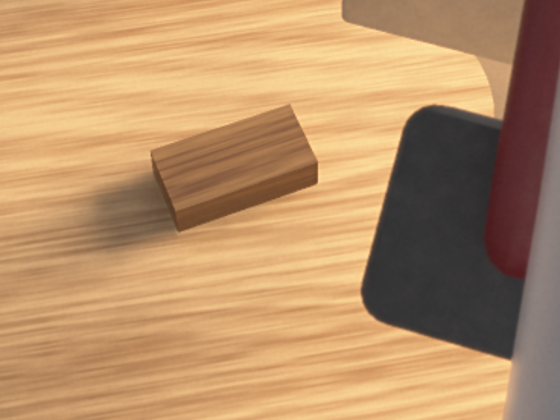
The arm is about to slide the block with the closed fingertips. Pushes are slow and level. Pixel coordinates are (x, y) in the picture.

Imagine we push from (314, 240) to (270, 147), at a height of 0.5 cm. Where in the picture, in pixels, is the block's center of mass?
(234, 167)

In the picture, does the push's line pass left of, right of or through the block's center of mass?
Right of it

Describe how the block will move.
It slides, and turns counterclockwise by about 45° (seen from above).
